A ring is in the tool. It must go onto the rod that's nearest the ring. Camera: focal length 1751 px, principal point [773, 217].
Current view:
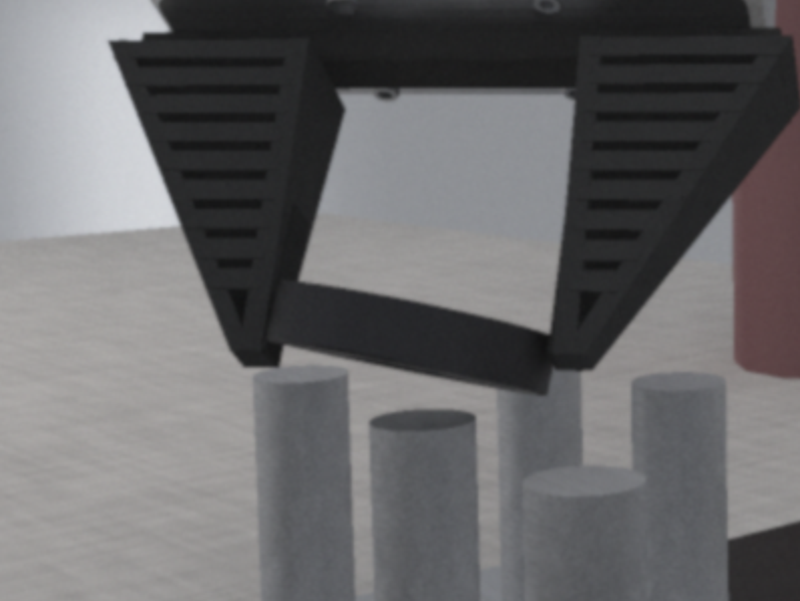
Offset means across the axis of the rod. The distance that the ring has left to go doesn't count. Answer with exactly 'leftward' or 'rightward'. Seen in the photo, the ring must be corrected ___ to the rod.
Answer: rightward

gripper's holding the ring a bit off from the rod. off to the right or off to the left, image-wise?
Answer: to the left

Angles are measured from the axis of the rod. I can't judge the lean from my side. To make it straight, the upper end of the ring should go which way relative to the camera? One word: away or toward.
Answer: toward

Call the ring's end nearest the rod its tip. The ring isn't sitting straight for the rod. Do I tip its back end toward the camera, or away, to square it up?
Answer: Toward

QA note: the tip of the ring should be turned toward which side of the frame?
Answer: Right
